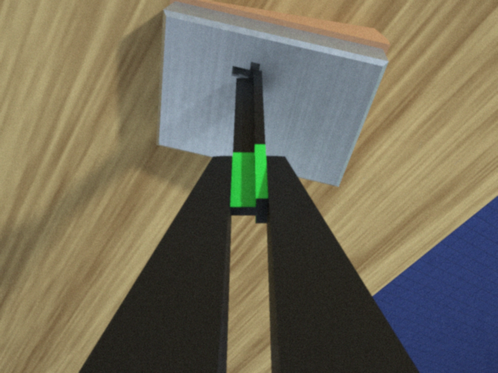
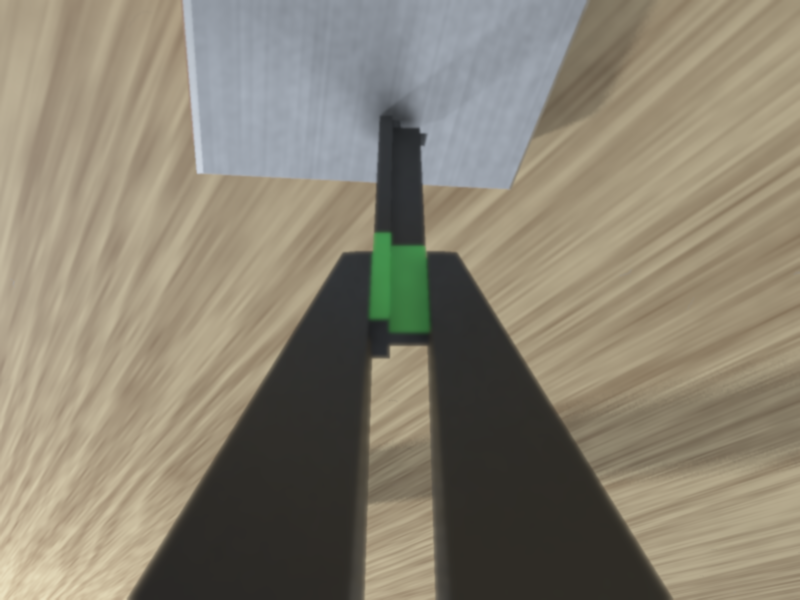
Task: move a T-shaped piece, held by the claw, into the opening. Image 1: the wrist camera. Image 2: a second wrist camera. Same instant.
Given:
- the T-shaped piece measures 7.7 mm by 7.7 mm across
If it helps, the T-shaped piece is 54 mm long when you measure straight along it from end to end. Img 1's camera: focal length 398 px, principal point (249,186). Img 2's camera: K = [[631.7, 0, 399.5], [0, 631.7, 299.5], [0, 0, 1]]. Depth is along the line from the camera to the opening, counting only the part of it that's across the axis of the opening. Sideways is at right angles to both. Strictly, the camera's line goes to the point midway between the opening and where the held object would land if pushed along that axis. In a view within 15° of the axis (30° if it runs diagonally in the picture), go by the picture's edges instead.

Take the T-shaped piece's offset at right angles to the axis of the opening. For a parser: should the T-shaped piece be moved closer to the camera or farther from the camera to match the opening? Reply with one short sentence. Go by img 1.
It should be moved closer to the camera.

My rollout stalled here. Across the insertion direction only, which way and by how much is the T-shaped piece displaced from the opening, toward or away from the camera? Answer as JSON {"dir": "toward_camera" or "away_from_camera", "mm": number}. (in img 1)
{"dir": "away_from_camera", "mm": 1}

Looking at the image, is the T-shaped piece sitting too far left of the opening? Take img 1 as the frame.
No

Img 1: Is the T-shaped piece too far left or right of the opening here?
right

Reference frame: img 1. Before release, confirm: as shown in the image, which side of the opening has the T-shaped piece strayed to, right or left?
Right

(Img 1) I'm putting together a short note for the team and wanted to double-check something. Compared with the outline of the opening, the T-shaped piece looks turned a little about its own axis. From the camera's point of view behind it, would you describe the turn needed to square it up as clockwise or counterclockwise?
Clockwise

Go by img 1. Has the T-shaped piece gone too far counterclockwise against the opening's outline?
Yes

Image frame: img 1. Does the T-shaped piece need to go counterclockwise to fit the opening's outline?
No

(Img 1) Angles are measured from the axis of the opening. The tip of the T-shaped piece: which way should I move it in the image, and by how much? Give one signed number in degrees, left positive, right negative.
-10°

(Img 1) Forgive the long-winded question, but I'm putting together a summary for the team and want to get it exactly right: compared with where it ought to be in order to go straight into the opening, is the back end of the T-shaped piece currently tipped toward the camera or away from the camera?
Away

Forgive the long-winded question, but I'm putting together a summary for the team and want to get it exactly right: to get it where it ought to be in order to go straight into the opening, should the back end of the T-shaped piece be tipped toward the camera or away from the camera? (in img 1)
Toward
